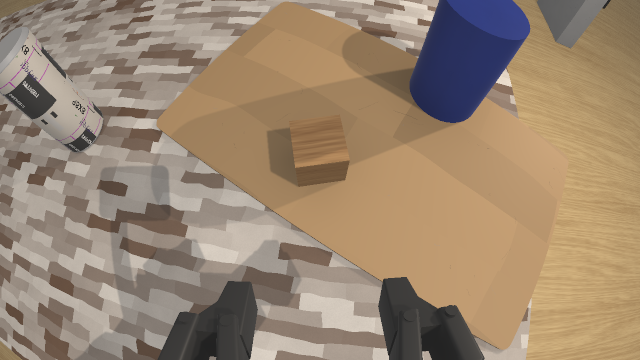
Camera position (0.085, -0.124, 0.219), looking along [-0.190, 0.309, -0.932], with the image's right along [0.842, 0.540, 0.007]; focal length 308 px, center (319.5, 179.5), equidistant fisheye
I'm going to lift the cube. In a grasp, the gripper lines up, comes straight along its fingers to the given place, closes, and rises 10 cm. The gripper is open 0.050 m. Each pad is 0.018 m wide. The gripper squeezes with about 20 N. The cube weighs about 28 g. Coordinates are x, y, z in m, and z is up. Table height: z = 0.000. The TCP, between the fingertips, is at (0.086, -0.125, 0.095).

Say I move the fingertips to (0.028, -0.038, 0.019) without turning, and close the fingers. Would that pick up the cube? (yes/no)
yes

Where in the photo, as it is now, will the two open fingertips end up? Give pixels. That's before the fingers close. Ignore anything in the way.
(281, 148) and (350, 147)

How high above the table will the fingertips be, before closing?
0.019 m

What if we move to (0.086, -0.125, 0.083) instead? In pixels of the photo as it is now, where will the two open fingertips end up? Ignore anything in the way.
(260, 296) and (374, 293)

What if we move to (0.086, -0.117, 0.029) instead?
(283, 285) and (365, 282)
